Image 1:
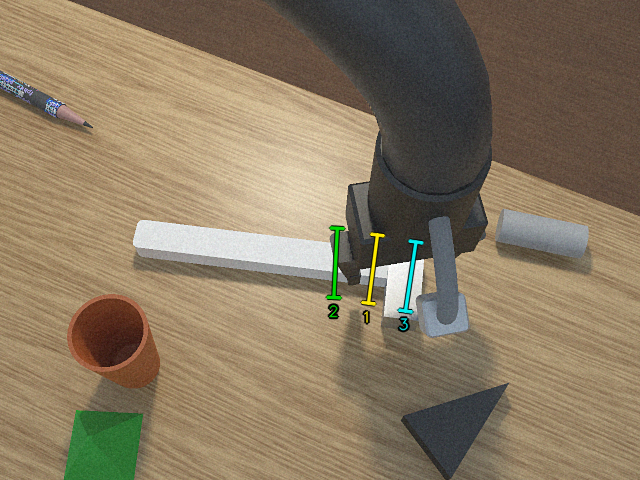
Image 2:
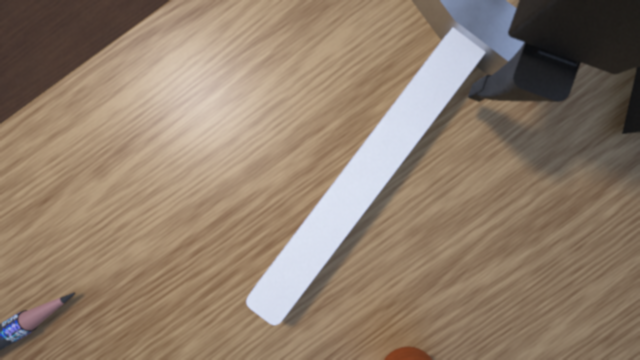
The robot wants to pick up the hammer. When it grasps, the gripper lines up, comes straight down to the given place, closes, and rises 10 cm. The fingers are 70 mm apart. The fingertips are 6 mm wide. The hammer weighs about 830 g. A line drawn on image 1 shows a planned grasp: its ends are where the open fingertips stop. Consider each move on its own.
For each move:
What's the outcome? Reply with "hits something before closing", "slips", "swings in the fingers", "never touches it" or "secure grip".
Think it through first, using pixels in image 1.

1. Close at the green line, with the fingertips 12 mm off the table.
Open fingertips: (333, 297) and (337, 228)
Way in: clear.
The fingers overlap it by 12 mm from their tips.
Width at the pads: 28 mm
Once gripped, the pads press on it about 5° from head-on.
Weight: about 830 g
Center of mass: (387, 271), 49 mm horizontally from the middle of where it's gripped
That's more twist than the pads can resist.
Answer: swings in the fingers

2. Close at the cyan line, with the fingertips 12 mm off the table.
Open fingertips: (405, 311) and (416, 241)
Way in: a finger hits the hammer at (410, 315).
Answer: hits something before closing
